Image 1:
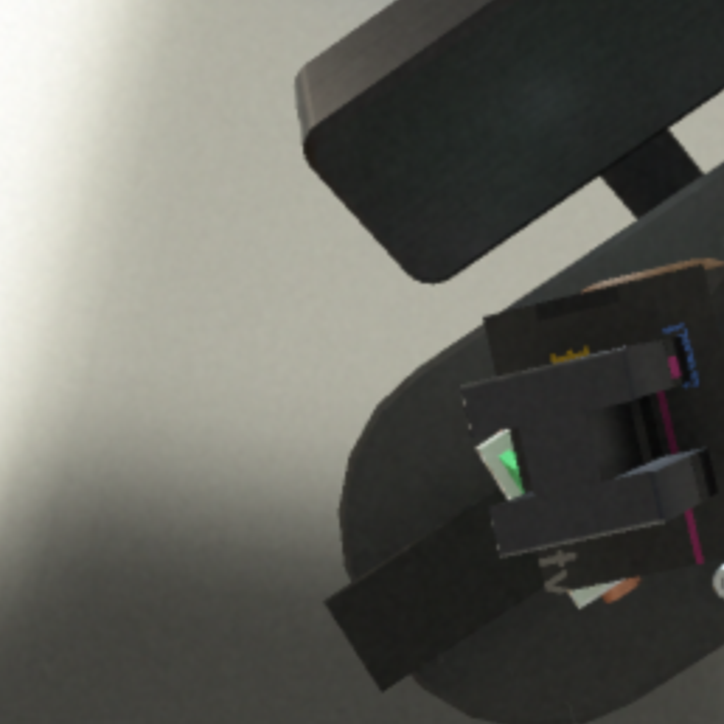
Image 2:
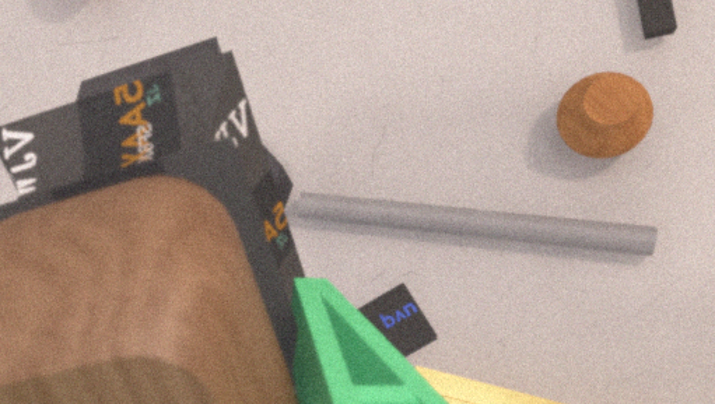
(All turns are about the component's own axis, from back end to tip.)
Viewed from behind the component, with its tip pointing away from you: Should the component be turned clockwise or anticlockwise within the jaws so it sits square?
Clockwise
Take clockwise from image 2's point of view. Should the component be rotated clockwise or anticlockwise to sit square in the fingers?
Clockwise
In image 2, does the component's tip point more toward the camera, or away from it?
Away
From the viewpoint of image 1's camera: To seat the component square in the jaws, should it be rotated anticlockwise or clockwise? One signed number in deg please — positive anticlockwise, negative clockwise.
20
